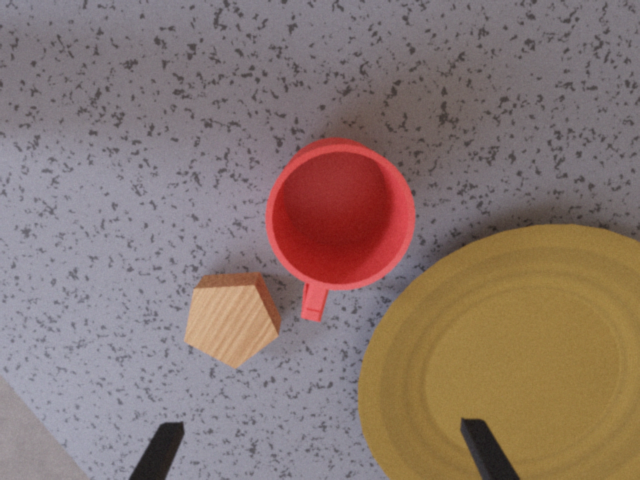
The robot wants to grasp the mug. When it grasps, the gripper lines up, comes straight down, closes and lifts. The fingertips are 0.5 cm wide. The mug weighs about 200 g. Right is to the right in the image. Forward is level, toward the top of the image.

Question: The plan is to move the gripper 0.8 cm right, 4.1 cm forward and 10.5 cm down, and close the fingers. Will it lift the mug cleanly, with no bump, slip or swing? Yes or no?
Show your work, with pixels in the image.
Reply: Open fingertips: [249, 232] and [420, 230]
Their height above the table: 7.2 cm
Way in: clear.
The fingers overlap it by 0.7 cm from their tips.
Width at the pads: 7.8 cm
Once gripped, the pads press on it about 10° from head-on.
Weight: about 200 g
Center of mass: [334, 212], 0.8 cm horizontally from the middle of where it's gripped
The pads can hold that.
Answer: Yes

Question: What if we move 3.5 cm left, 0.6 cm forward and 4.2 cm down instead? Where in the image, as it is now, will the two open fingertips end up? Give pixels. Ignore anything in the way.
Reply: [133, 348] and [351, 346]

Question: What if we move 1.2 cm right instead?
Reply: [220, 426] and [495, 422]

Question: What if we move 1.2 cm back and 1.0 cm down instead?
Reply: [195, 434] and [448, 431]

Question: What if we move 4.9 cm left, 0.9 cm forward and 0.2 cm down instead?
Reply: [44, 401] and [320, 398]

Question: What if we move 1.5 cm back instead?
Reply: [188, 461] and [456, 458]

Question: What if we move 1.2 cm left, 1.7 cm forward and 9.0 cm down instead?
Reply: [210, 282] and [387, 280]
